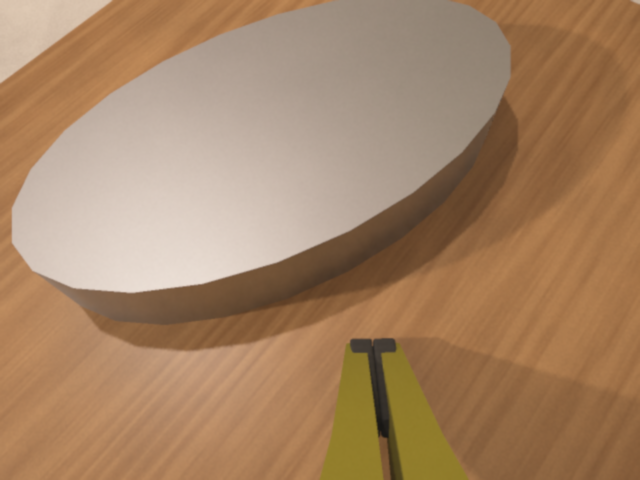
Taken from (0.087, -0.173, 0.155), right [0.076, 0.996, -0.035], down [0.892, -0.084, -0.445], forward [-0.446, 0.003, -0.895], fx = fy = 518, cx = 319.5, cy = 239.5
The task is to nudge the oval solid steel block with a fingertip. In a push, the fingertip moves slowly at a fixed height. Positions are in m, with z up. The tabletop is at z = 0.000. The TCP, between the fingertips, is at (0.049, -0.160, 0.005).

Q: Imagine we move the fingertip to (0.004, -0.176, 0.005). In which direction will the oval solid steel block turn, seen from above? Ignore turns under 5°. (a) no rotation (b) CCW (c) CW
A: a
